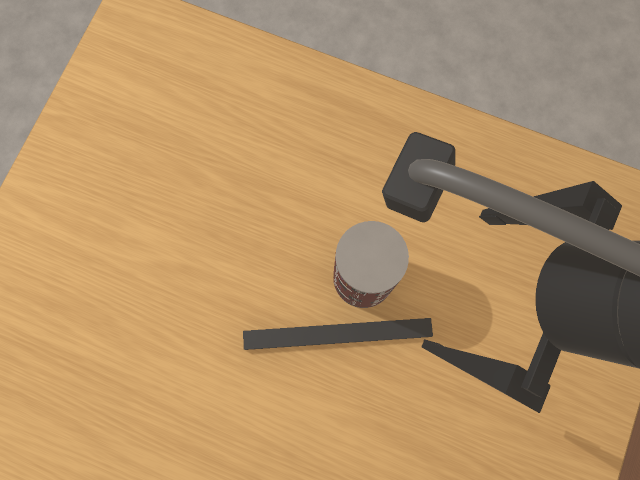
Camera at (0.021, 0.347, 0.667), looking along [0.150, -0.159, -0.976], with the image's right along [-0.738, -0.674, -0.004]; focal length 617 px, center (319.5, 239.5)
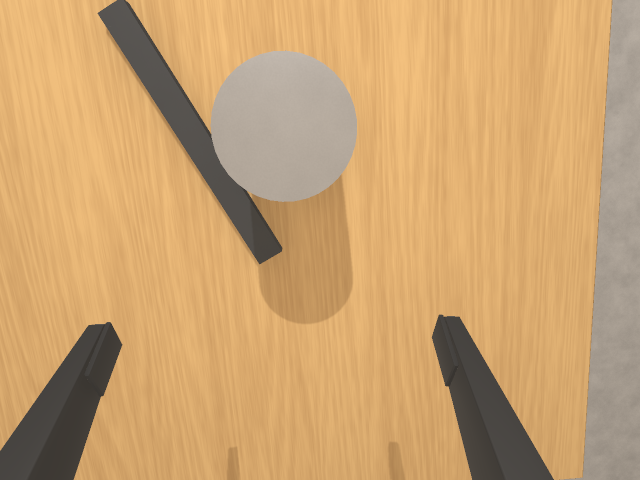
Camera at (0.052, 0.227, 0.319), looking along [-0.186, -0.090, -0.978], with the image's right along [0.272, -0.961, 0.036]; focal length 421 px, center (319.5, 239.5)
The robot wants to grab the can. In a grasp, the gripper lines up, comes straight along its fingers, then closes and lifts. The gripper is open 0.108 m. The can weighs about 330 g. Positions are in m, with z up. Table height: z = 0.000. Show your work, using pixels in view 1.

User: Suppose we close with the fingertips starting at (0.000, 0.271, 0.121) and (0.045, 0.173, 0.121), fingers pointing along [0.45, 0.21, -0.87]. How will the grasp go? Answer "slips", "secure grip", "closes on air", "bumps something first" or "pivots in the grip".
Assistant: Open fingertips: (398, 328) and (430, 215)
Their height above the table: 0.121 m
Way in: clear.
Between the pads: nothing. They close 0.005 m short of it.
Answer: closes on air
